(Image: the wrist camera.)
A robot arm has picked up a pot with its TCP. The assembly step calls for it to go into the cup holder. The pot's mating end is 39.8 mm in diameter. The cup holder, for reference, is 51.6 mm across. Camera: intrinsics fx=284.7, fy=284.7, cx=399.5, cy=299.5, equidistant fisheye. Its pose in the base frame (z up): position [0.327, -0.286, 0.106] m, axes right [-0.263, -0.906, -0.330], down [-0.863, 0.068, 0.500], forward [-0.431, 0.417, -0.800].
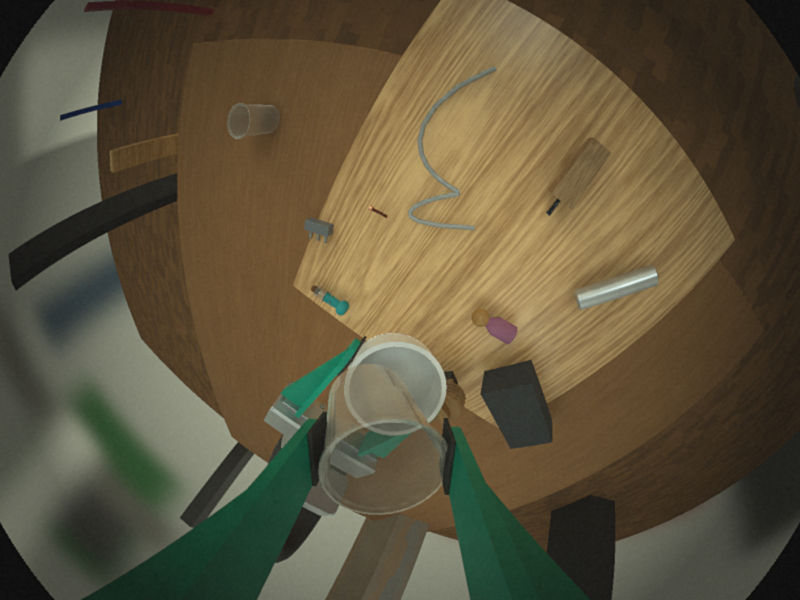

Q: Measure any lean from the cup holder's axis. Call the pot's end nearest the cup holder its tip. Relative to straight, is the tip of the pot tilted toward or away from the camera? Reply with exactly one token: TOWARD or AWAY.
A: TOWARD
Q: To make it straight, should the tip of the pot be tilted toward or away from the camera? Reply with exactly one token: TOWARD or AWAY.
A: AWAY
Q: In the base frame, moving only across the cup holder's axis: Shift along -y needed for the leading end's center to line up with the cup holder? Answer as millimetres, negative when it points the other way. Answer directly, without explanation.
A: 13
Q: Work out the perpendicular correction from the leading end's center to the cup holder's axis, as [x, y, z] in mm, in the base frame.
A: [-5.4, -12.6, -5.4]
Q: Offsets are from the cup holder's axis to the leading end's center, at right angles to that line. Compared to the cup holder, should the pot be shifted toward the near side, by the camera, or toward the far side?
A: Toward the far side, 2 mm.
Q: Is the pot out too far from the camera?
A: No
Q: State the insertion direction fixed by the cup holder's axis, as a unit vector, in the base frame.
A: [-0.34, 0.49, -0.80]
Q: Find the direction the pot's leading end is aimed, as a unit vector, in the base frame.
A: [-0.24, 0.58, -0.78]
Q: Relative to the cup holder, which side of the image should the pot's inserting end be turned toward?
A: Right
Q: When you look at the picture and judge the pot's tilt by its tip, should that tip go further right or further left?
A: The tip should go further right.
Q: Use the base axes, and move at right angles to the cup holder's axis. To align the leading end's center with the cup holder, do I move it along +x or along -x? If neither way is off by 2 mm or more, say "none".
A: -x
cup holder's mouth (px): [395, 391]
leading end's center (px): [368, 400]
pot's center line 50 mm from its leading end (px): [384, 463]
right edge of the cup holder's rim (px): [441, 387]
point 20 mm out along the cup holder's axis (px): [398, 407]
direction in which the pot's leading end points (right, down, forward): [-0.21, -0.14, 0.97]
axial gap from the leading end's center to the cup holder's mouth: 13 mm
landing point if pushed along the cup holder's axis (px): [368, 390]
